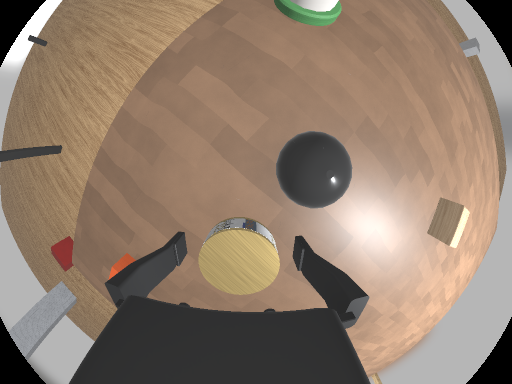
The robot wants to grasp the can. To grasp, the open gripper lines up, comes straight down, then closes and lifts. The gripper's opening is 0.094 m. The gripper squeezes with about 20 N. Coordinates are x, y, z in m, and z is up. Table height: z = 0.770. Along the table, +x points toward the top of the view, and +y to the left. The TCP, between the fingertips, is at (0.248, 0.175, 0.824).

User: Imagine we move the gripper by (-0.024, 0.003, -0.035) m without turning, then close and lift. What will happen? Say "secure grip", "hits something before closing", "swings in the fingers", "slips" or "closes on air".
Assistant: secure grip
